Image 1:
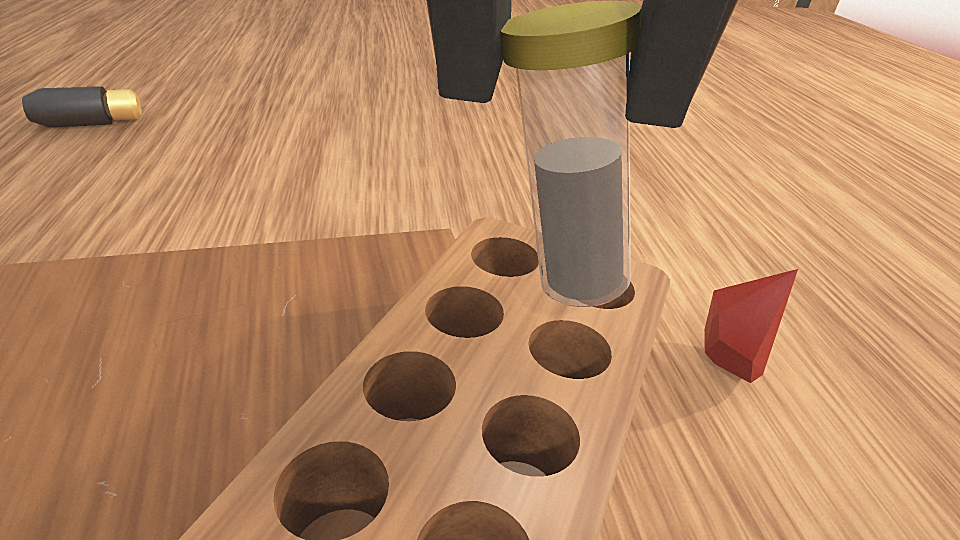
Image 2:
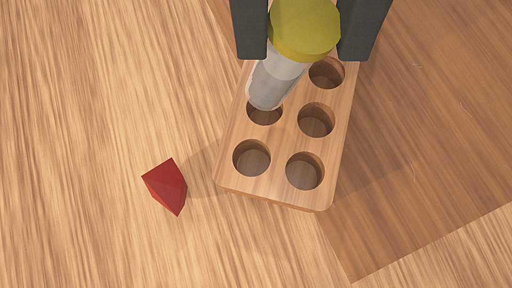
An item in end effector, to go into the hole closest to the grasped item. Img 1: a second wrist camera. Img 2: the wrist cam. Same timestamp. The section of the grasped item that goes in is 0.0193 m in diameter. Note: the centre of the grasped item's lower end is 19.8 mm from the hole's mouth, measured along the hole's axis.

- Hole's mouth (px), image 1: x=570, y=347
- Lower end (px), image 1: x=585, y=282
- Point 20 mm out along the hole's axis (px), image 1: x=586, y=281
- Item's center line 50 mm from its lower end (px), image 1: x=569, y=44
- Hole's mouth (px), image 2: x=264, y=107
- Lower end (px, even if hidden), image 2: x=264, y=92
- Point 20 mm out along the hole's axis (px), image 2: x=264, y=92
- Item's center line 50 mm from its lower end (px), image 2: x=302, y=28
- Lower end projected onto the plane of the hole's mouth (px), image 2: x=265, y=107
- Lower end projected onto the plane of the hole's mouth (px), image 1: x=569, y=347
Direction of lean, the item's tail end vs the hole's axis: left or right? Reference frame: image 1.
Left
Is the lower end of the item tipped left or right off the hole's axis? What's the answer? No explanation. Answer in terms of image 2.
Left
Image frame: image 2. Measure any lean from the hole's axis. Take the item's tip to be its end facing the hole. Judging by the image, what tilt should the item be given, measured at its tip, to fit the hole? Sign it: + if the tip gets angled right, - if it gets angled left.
14°
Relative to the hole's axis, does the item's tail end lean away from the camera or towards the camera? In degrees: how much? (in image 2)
0 deg
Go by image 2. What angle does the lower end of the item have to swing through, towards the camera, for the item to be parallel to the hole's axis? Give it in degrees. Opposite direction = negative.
0
